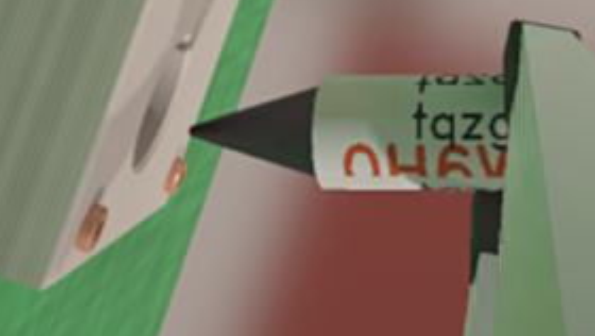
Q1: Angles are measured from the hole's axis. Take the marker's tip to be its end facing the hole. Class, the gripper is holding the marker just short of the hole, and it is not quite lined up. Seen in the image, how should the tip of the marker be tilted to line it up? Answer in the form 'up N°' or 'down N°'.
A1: up 17.9°
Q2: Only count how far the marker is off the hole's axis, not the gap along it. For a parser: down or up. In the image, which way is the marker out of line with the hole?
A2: down
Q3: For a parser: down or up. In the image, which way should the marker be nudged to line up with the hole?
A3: up
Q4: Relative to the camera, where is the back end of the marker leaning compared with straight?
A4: Toward the camera
